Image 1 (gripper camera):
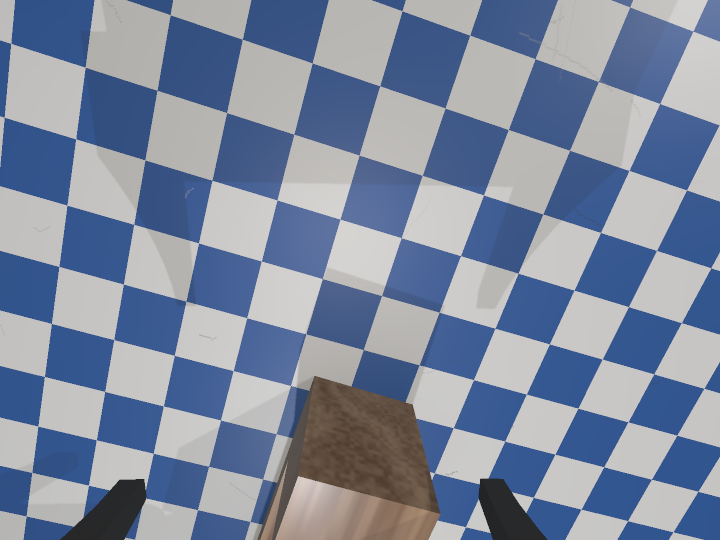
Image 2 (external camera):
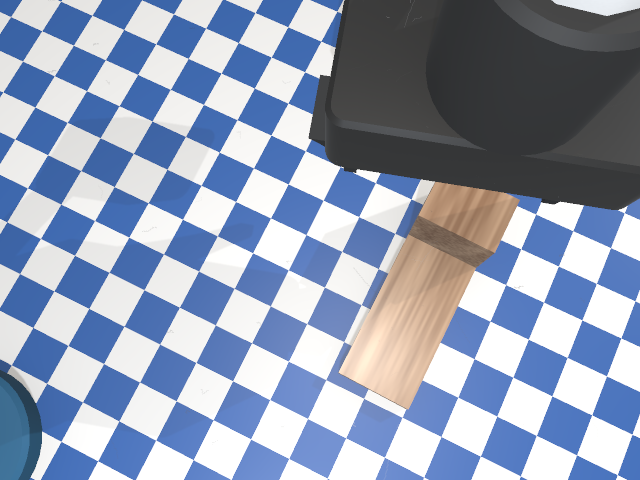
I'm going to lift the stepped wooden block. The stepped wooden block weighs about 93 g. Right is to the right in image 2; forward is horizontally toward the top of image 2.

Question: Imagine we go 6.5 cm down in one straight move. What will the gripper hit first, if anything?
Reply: The table
